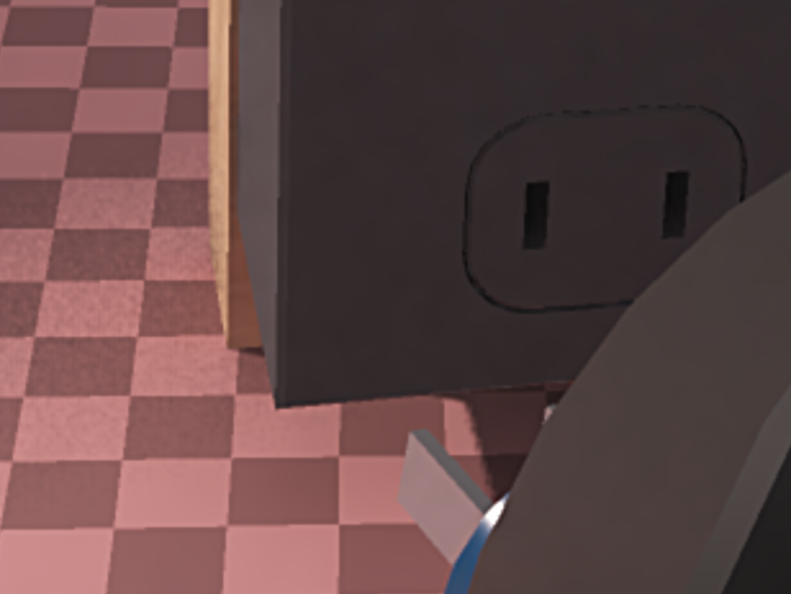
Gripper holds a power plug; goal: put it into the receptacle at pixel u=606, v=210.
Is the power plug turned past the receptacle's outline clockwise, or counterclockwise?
clockwise
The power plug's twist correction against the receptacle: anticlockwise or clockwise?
The twist correction is anticlockwise.
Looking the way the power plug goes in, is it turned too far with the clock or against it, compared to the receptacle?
With it
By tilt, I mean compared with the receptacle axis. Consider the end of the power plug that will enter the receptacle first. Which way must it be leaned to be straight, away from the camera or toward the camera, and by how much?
Away from the camera, 6°
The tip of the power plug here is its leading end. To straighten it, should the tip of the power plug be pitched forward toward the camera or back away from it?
The tip should be pitched back away from the camera.
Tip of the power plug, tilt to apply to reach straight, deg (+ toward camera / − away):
-6°
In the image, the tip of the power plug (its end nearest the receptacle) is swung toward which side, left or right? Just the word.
left
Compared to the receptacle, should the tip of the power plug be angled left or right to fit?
Right.
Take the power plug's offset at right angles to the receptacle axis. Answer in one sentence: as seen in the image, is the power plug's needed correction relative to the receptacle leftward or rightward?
Its needed correction is rightward.
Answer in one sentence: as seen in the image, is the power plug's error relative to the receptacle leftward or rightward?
Its error is leftward.
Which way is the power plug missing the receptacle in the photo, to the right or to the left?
It's missing it to the left.
